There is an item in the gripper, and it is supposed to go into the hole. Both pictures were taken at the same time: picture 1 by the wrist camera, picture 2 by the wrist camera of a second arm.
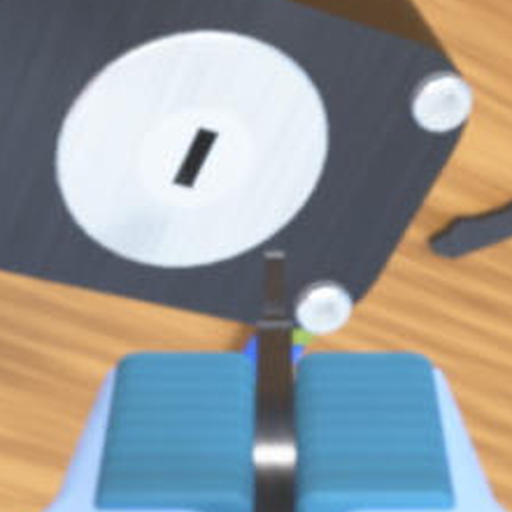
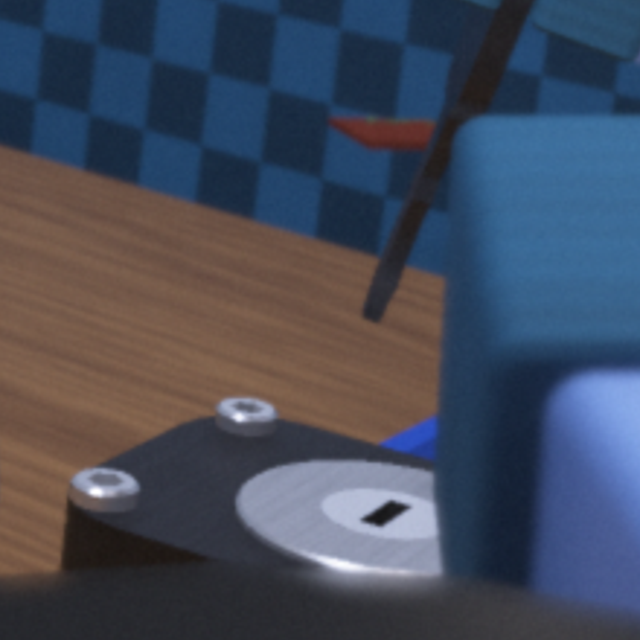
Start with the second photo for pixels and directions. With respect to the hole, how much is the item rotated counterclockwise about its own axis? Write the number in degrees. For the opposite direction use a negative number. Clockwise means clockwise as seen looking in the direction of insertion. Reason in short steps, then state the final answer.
Across its tip, its midline runs from x=361, y=313 to x=379, y=319
Matched to the hole, that would run from x=362, y=312 to x=378, y=321
So it's rolled about 25° counterclockwise
Final answer: 25
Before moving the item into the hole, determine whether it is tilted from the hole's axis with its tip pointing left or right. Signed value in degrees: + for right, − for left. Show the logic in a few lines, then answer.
Tip at x=370, y=316
30 mm back along its center line: x=481, y=50
If it were straight, that would be at x=408, y=21
The difference has a component of 76.1 px right
At about 10.4 px/mm, that's 76.1 / 10.4 = 7.3 mm
Its rear end leans asin(7.3 / 30) = 14° that way, so its tip points left
Final answer: -14
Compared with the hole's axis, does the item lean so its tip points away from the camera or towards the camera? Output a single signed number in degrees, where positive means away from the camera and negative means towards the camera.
8
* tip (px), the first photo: x=274, y=260
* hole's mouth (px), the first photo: x=195, y=158
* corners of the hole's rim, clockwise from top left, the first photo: x=198, y=126, x=220, y=131, x=191, y=189, x=170, y=183
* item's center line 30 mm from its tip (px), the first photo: x=274, y=433
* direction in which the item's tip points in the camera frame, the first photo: [0.00, -0.50, 0.86]
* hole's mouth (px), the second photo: x=386, y=513
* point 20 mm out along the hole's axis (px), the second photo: x=410, y=324
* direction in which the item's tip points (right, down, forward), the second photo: [-0.33, 0.89, 0.33]
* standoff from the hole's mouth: 20.4 mm
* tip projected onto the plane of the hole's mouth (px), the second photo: x=346, y=509
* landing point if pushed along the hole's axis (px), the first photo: x=230, y=151
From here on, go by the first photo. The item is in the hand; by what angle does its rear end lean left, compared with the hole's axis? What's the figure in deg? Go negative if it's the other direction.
11
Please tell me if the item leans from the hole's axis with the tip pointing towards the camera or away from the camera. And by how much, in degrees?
away, 13°
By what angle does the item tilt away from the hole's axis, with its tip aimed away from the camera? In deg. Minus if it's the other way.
13
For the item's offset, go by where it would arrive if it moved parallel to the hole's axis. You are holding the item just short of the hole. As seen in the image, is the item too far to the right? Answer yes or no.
Yes
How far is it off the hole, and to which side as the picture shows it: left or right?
3.9 mm to the right
